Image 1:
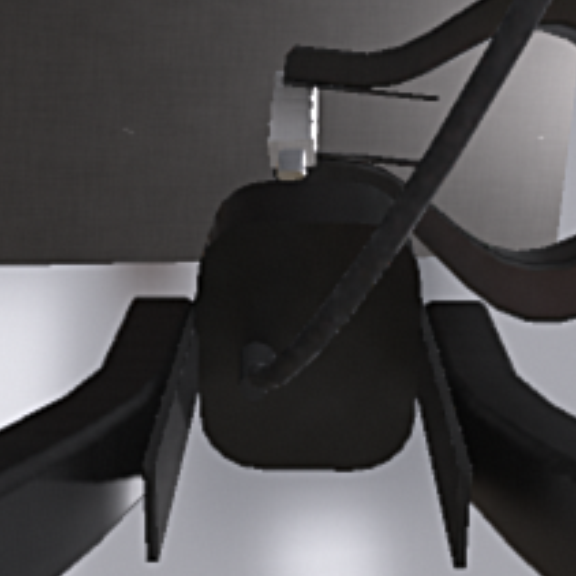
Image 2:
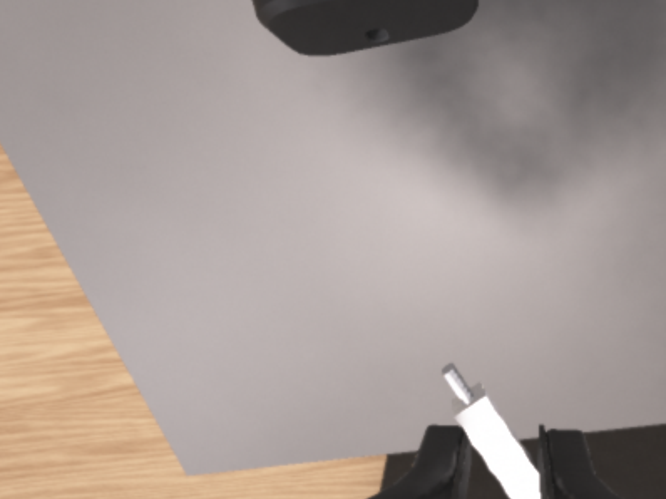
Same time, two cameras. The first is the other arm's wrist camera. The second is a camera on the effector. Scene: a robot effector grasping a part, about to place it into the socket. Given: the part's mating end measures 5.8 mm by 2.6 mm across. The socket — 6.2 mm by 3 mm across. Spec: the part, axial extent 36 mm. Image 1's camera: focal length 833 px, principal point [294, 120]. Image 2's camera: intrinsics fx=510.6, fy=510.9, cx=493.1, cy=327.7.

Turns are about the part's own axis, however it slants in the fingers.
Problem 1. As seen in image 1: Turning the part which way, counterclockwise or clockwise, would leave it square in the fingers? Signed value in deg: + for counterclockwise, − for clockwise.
-11
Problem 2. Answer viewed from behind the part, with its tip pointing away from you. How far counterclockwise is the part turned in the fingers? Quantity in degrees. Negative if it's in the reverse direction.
-11
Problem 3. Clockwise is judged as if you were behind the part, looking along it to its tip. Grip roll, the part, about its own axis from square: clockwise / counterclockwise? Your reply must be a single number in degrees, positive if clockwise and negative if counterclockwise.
11
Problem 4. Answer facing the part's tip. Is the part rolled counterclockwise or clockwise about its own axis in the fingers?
Counterclockwise
